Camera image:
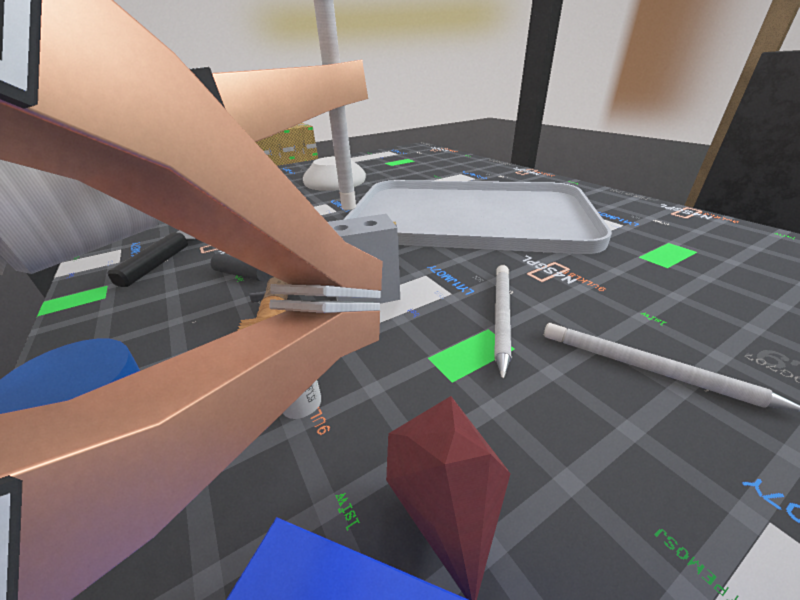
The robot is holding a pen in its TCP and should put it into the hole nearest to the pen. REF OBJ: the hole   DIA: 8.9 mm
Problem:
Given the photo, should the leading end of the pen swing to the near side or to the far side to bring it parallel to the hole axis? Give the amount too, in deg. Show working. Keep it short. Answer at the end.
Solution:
If it were straight, the pen would be seen about 71° from end-on
It's seen about 68° from end-on
Its rear end leans 71 - 68 = 3° to the near side, so its leading end points to the far side
Answer: 3° to the near side
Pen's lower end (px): (348, 208)
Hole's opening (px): (341, 227)
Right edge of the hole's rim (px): (348, 226)
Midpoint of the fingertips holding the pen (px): (341, 82)
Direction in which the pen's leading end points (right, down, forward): [0.03, 0.79, 0.61]
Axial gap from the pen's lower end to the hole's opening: 11.1 mm
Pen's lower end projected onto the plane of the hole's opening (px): (351, 225)
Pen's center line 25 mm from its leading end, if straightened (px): (343, 164)
